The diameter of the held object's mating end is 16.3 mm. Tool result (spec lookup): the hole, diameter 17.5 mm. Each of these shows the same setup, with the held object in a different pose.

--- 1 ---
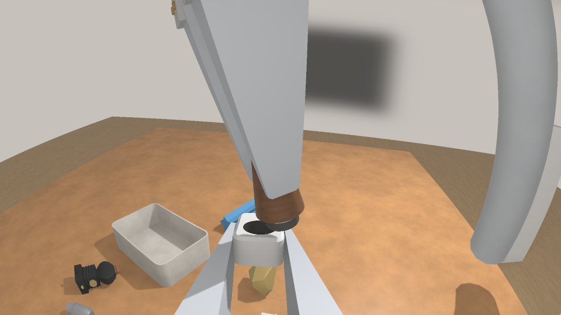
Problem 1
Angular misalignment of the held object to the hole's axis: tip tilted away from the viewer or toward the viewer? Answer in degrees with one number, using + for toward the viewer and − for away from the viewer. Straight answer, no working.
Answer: -10

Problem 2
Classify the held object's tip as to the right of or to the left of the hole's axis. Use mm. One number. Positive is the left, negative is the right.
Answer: -11.3

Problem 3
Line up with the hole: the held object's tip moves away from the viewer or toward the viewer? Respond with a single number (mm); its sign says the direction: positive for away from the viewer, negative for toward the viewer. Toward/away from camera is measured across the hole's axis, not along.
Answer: 9.9

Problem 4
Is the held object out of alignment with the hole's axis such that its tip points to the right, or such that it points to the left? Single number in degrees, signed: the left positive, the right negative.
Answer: -13
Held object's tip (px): (282, 221)
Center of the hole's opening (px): (259, 227)

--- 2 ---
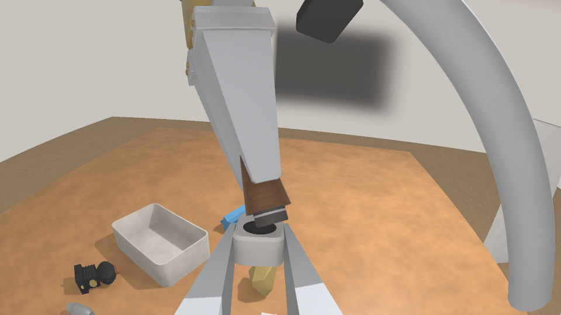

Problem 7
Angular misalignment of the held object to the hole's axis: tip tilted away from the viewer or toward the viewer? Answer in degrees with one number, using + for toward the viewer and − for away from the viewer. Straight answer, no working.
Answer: 24

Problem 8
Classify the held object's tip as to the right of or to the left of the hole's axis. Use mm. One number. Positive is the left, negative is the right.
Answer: -6.5

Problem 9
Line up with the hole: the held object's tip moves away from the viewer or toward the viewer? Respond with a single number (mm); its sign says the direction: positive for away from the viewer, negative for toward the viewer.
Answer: 7.0

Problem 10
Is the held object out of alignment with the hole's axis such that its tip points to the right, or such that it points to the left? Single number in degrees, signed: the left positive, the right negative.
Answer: -17
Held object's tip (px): (272, 223)
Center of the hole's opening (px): (259, 227)

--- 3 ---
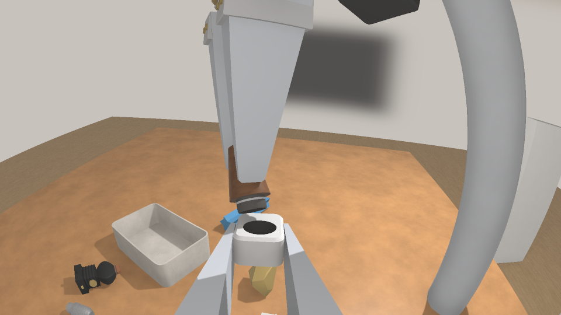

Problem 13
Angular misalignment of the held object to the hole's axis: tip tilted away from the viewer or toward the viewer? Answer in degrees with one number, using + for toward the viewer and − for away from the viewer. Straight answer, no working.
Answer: 28

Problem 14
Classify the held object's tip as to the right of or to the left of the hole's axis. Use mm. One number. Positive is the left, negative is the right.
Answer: 3.9

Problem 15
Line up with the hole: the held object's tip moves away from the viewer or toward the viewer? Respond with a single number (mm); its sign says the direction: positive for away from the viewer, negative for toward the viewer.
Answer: -8.6

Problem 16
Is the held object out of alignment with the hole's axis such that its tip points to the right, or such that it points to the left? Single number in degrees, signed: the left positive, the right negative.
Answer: -13
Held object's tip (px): (252, 210)
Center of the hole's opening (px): (259, 227)

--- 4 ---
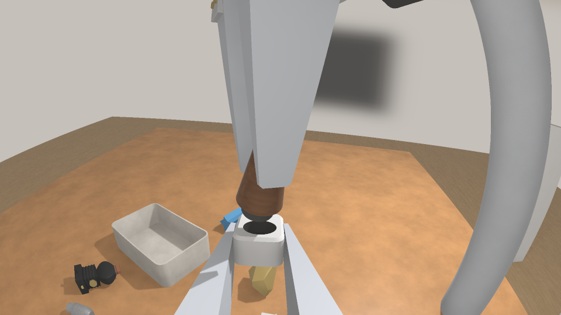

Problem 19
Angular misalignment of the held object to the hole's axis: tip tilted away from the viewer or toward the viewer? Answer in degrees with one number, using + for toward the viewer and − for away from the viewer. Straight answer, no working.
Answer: -19

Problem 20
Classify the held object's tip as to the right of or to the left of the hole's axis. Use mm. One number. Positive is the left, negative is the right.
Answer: 1.5

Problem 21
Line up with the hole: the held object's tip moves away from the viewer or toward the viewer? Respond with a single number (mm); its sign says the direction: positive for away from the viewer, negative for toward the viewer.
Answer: 2.5

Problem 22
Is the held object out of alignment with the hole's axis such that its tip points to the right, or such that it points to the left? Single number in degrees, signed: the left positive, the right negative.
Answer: 9
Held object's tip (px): (257, 211)
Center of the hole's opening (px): (259, 227)

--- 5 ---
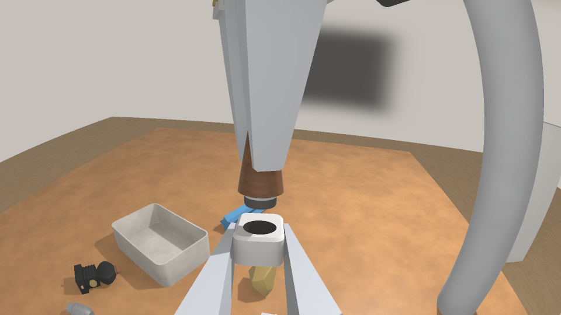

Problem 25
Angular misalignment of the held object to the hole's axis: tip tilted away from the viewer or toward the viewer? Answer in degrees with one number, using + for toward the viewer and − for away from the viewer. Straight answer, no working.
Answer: 0

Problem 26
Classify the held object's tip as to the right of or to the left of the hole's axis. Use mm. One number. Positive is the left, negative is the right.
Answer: 0.0

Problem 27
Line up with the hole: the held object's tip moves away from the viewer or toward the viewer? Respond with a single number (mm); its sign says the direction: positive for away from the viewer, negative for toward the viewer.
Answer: 0.0

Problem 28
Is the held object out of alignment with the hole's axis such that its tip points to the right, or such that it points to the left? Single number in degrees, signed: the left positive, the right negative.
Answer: 0
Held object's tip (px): (260, 204)
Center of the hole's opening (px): (259, 227)

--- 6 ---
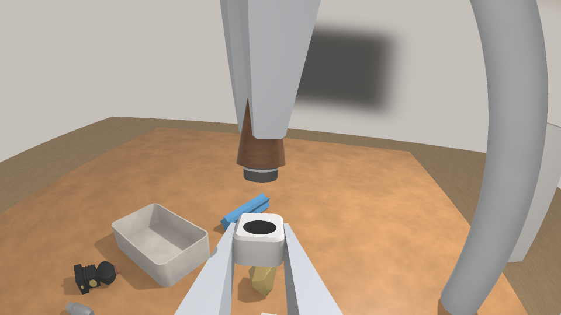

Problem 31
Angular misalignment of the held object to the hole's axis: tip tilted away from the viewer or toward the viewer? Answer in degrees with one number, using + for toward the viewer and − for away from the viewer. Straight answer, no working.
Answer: 0

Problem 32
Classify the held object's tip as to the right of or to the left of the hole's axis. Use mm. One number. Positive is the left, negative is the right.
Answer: 0.3

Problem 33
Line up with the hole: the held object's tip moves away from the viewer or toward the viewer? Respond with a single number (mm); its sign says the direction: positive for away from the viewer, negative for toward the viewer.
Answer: 5.2

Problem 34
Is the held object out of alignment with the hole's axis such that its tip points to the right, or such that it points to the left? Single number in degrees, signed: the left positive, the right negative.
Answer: 0
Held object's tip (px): (260, 178)
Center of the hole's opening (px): (259, 227)

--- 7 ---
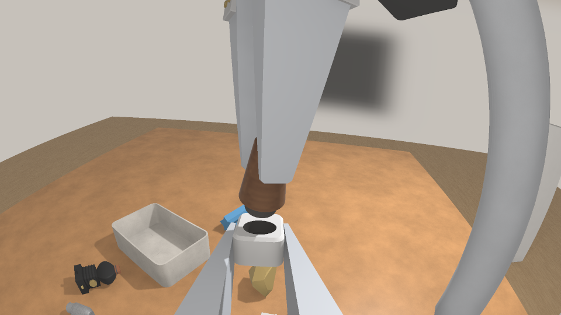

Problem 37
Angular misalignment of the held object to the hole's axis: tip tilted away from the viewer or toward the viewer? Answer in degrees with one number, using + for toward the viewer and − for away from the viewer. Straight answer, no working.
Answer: -19

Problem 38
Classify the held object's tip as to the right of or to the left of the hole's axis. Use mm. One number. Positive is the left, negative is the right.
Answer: 0.0

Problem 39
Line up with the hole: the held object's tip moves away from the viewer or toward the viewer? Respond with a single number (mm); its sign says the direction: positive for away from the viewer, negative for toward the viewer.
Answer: 0.5

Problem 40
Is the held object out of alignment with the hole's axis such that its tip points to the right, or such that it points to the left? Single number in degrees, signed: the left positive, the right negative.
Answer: 6
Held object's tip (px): (260, 208)
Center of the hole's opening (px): (259, 227)

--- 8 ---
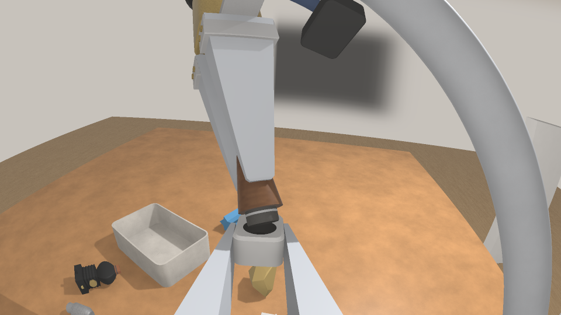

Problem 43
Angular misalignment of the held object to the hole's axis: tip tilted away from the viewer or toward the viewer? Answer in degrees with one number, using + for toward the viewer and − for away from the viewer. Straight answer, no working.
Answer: 28

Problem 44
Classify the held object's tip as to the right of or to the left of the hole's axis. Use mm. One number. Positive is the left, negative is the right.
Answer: -1.9

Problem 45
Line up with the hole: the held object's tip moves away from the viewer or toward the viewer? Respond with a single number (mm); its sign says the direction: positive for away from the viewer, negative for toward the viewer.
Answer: 4.5

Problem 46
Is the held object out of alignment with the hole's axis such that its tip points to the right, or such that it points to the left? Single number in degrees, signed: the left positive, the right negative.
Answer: -13
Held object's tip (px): (263, 223)
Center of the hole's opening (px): (259, 227)
